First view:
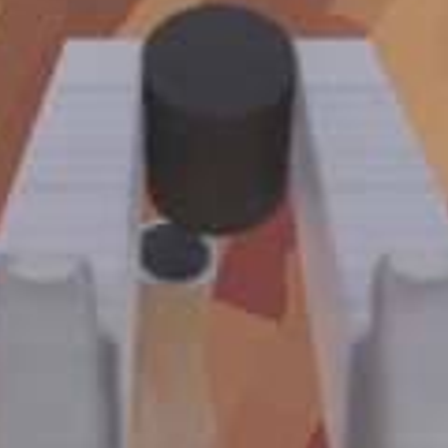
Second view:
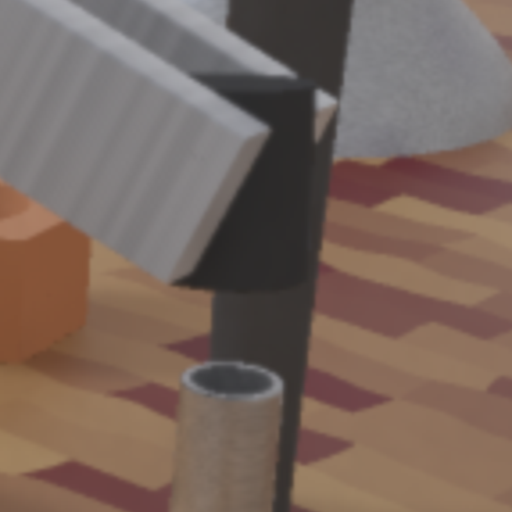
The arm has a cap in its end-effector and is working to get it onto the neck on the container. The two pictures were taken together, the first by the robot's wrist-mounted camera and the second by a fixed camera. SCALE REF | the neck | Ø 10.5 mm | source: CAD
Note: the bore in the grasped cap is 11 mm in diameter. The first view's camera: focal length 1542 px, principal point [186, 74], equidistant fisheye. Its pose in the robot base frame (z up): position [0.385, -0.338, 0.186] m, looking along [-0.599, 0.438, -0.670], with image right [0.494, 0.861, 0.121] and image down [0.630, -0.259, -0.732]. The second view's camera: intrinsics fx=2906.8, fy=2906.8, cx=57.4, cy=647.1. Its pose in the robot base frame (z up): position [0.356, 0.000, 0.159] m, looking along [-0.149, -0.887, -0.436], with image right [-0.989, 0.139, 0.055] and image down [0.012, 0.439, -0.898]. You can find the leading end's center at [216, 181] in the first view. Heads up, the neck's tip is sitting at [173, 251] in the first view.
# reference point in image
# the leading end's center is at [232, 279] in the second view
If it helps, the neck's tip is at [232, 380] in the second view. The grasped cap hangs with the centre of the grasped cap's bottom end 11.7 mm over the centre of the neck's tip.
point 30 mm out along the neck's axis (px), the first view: [208, 51]
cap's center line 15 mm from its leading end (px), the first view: [218, 87]
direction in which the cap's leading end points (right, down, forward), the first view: [0.00, 0.67, 0.74]
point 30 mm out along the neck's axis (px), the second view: [257, 88]
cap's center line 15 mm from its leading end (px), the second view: [237, 125]
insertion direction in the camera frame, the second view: [-0.05, 0.90, 0.44]
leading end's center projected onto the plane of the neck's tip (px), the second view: [222, 390]
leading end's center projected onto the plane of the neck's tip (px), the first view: [202, 253]
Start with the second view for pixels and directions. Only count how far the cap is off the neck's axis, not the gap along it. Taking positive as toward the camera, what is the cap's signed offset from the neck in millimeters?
+3.2 mm
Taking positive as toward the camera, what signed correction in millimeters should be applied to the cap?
-3.2 mm
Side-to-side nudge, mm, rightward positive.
0.8 mm
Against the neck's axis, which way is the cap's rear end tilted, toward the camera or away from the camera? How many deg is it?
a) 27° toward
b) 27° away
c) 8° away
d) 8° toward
c
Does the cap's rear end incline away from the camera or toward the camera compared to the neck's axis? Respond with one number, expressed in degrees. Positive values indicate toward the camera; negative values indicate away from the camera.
-8
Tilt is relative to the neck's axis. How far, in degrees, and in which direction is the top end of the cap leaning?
3° to the left
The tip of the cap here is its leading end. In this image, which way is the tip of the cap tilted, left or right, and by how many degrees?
Right, 3 degrees
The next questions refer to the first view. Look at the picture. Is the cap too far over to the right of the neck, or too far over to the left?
right
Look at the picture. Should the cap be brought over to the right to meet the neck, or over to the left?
left
